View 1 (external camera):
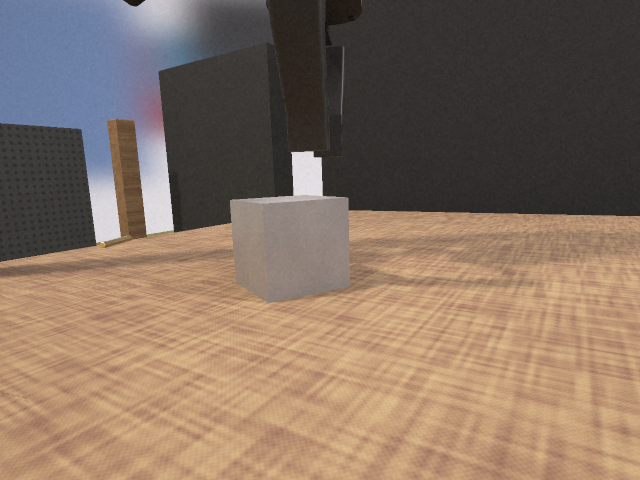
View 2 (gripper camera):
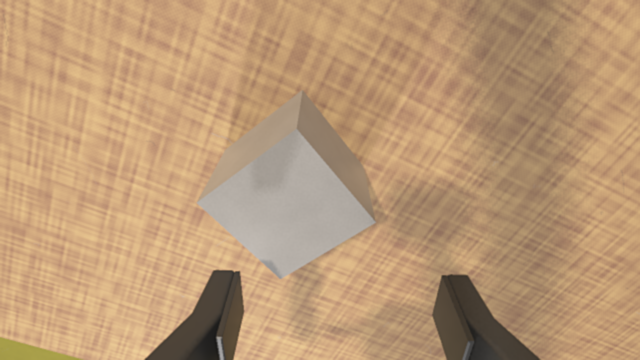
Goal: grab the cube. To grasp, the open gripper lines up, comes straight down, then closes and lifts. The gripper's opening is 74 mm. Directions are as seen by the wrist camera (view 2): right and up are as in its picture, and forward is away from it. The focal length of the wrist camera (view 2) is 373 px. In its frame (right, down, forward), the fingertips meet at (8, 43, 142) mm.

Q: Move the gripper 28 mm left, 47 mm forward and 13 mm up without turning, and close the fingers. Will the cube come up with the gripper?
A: No.

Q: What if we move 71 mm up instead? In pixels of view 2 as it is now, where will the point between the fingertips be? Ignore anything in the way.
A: (339, 107)

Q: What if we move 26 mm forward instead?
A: (336, 275)

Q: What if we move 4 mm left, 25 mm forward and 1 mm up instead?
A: (327, 274)

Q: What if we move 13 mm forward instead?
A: (338, 283)

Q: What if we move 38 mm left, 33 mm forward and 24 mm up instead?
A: (254, 221)

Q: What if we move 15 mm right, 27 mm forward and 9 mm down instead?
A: (369, 294)

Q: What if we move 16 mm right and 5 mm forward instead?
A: (380, 289)

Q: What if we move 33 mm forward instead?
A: (336, 272)
